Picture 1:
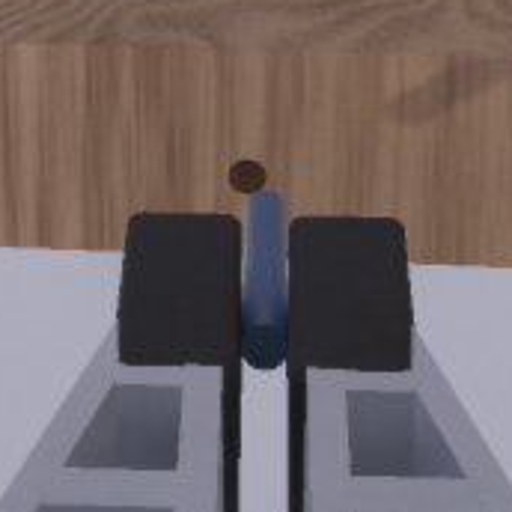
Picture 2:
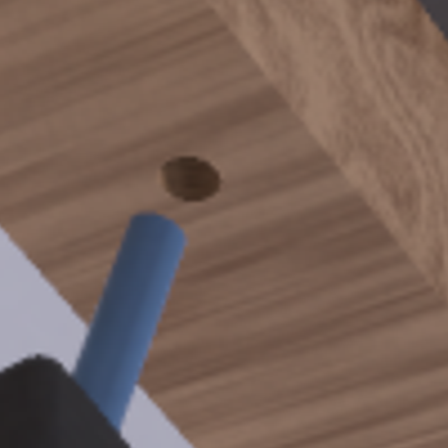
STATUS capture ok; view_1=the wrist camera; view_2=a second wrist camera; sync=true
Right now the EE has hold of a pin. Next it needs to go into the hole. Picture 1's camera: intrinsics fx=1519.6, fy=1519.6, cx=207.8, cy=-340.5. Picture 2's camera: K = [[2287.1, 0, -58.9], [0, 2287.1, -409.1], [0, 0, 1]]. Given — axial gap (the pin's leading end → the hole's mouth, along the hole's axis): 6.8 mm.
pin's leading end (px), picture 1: (265, 208)
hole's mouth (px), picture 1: (247, 177)
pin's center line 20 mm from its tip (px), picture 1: (264, 289)
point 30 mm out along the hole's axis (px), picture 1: (230, 355)
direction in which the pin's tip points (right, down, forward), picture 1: [0.04, -0.02, 1.00]
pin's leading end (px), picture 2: (156, 233)
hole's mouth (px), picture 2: (189, 179)
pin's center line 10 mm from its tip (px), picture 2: (113, 353)
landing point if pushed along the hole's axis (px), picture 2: (166, 160)
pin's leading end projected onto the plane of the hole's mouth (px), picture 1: (267, 173)
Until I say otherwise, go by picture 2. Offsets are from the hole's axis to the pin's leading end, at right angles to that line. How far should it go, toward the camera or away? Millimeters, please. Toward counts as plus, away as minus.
-1 mm
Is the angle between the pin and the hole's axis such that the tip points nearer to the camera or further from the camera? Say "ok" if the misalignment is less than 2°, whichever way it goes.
nearer
